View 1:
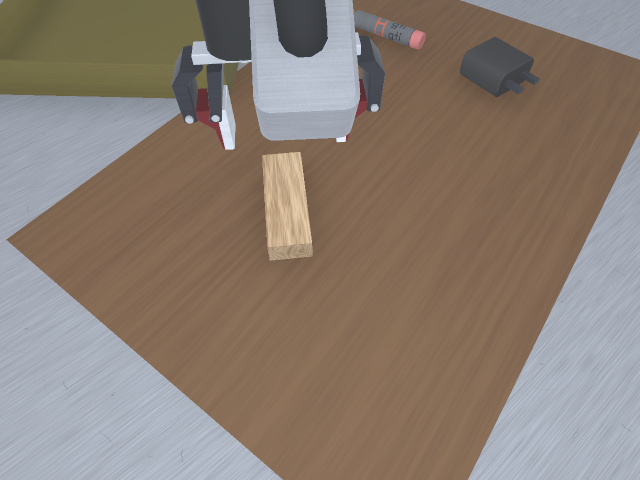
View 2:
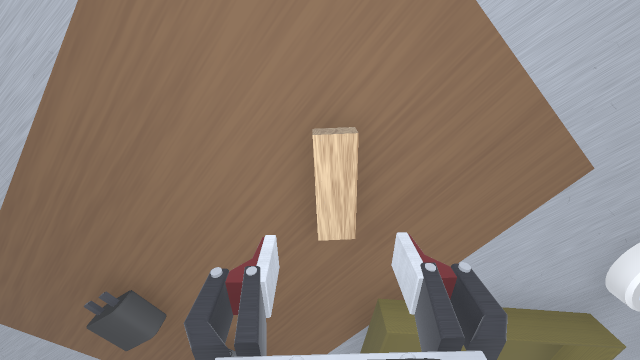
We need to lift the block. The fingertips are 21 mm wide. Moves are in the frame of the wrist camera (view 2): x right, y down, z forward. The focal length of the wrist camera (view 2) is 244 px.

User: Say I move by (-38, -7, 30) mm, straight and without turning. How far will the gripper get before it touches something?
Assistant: All the way

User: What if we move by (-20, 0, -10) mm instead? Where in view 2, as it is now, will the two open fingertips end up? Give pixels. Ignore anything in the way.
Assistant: (234, 257) and (359, 254)
